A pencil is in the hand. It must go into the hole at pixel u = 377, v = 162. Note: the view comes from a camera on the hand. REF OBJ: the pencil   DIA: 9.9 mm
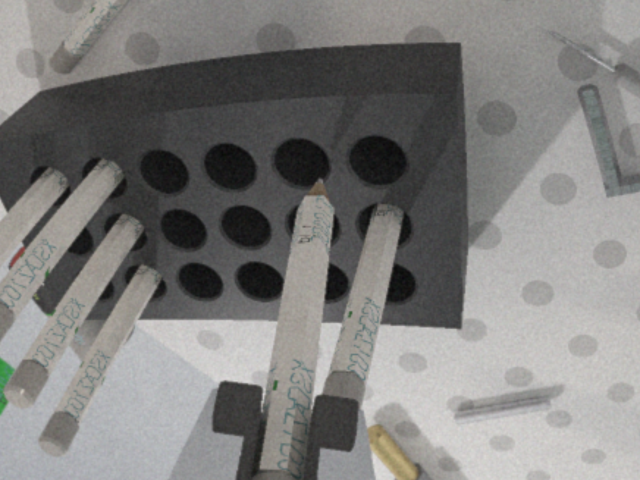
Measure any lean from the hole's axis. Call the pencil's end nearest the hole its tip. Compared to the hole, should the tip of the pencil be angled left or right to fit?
Right.

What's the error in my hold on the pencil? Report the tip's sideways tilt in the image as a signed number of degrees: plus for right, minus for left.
-7°

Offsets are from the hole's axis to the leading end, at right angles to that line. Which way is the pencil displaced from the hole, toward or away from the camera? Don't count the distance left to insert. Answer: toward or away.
away

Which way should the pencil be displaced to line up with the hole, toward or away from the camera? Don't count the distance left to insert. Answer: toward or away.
toward

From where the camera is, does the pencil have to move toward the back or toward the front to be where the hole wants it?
front

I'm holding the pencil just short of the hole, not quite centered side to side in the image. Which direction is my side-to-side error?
Leftward.

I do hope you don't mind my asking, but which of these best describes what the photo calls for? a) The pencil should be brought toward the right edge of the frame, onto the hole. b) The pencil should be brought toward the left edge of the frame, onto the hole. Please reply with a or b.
a
